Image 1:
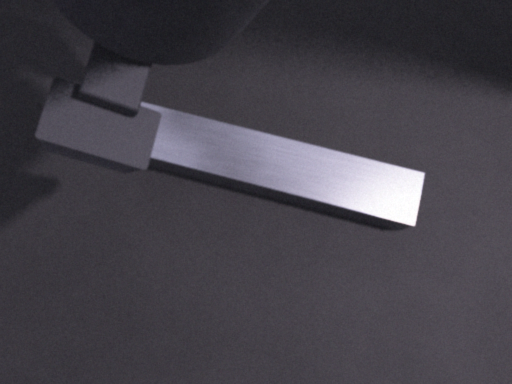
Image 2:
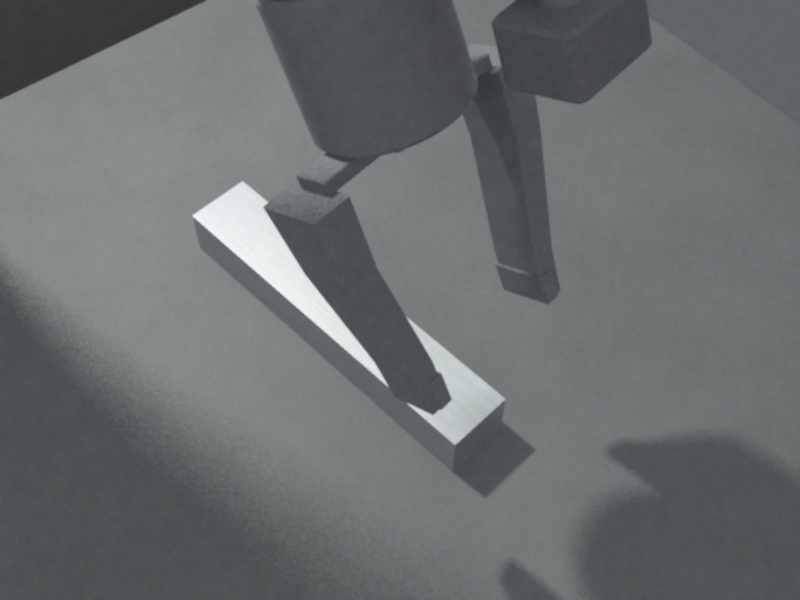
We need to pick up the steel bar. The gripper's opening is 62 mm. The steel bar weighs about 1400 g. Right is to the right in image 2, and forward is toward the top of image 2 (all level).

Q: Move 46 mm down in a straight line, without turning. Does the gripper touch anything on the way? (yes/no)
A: no
